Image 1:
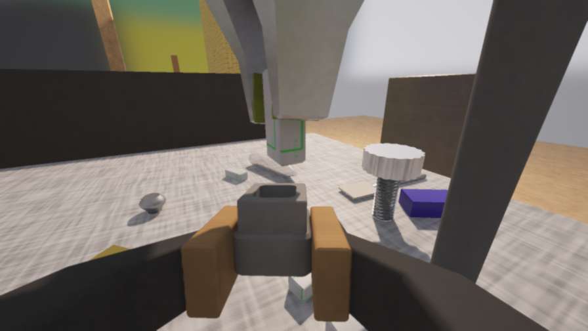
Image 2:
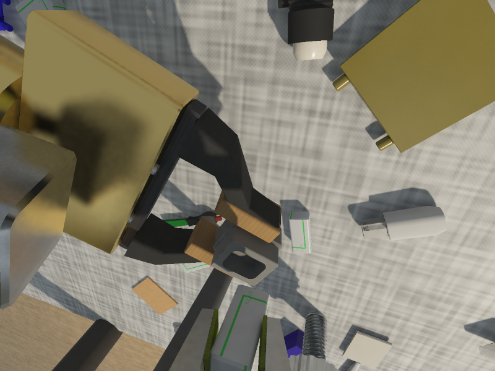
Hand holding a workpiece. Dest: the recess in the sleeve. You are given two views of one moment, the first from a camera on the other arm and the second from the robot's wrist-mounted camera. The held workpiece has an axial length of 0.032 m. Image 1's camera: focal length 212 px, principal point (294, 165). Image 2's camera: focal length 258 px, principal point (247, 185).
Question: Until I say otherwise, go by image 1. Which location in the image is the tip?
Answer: (285, 159)
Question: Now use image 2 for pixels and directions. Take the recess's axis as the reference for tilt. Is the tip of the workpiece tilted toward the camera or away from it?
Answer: away
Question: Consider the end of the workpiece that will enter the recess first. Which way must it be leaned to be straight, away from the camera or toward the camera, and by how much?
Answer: Toward the camera, 6°
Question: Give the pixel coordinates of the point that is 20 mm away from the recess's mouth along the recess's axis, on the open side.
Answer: (238, 306)
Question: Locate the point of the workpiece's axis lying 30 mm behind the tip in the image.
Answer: (230, 364)
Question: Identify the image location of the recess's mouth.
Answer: (243, 265)
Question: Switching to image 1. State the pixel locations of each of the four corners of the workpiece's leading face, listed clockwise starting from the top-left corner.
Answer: (269, 157), (288, 153), (303, 162), (282, 166)
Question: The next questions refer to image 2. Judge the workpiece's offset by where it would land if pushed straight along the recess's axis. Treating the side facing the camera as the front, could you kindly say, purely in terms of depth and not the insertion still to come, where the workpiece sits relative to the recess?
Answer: Behind it
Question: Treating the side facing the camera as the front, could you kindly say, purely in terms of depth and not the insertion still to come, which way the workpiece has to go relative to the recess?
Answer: Toward the front
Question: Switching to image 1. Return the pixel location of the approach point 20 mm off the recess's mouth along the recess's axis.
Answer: (275, 133)
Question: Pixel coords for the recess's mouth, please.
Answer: (276, 190)
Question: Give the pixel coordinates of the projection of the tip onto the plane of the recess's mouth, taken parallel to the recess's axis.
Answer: (285, 185)
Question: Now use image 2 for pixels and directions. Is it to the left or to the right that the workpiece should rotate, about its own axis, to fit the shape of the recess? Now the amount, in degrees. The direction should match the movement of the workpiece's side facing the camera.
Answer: right, 29°
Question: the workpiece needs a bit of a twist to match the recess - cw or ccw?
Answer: cw
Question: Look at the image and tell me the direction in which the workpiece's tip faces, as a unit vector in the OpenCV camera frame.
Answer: [0.29, -0.44, 0.85]
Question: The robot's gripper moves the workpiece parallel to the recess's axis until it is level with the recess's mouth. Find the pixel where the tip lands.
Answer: (255, 275)
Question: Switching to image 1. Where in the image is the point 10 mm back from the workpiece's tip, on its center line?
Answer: (285, 134)
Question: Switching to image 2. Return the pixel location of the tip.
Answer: (253, 295)
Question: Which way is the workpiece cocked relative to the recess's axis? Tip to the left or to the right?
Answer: right
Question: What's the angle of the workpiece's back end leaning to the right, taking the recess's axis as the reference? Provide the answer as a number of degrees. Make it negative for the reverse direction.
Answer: -11
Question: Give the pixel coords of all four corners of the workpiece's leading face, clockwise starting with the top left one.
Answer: (240, 284), (268, 292), (266, 305), (239, 297)
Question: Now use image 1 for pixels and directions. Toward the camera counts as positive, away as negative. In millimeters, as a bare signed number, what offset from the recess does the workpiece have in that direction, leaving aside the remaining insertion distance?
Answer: -7.9
